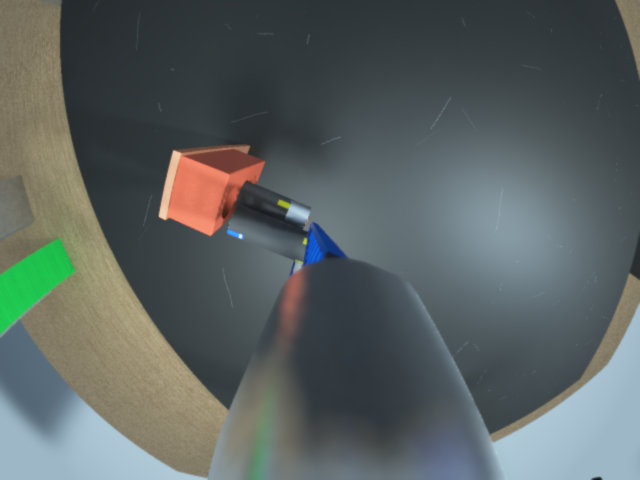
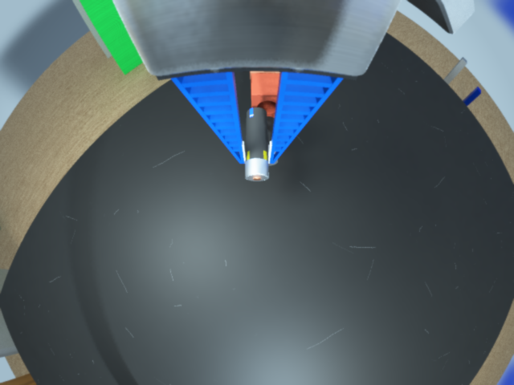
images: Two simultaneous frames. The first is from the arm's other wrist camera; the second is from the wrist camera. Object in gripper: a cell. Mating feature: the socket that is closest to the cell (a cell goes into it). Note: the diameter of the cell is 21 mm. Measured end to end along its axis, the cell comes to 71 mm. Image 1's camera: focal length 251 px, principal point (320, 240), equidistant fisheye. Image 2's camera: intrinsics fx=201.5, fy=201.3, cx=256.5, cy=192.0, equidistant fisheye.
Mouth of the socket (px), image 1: (229, 202)
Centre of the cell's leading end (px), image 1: (233, 219)
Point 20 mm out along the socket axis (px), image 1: (258, 214)
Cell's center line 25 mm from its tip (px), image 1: (268, 233)
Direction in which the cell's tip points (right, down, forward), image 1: [-0.91, -0.36, -0.18]
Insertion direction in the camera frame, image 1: [-0.91, -0.38, -0.15]
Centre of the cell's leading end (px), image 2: (256, 113)
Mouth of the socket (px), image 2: (267, 107)
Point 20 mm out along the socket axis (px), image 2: (268, 123)
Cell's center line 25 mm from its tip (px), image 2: (256, 133)
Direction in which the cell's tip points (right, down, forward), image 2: [0.00, -0.97, 0.24]
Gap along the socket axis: 4.9 mm
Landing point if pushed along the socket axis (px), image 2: (256, 109)
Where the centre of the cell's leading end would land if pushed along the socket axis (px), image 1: (226, 216)
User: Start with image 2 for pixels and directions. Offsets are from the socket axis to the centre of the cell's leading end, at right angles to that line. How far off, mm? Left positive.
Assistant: 11.1 mm
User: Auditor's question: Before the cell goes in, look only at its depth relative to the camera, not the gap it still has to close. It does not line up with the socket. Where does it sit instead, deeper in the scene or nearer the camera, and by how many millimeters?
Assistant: Deeper in the scene, 3.2 mm
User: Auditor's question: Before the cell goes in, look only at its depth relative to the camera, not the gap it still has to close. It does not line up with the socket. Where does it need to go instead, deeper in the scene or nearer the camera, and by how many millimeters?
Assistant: Nearer the camera, 3.2 mm
